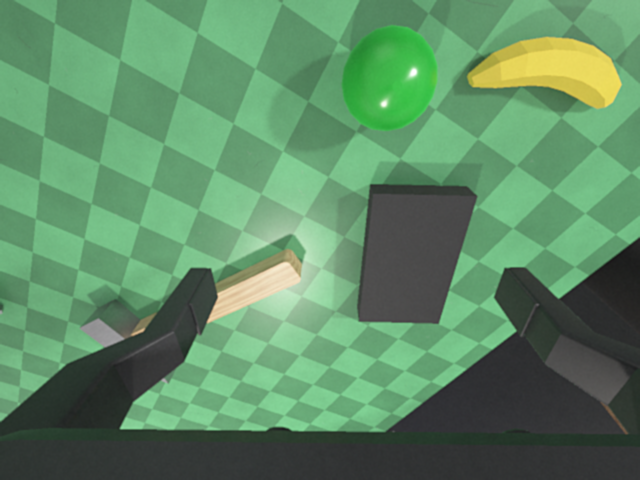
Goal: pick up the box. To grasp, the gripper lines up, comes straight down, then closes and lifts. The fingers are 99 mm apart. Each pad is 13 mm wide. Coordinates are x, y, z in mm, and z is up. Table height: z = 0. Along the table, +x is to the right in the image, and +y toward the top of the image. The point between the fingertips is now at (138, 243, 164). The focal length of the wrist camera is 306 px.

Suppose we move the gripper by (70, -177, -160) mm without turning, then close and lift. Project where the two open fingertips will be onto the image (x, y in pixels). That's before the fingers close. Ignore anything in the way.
(352, 317) and (443, 318)

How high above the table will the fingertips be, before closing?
4 mm

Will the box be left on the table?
Yes.
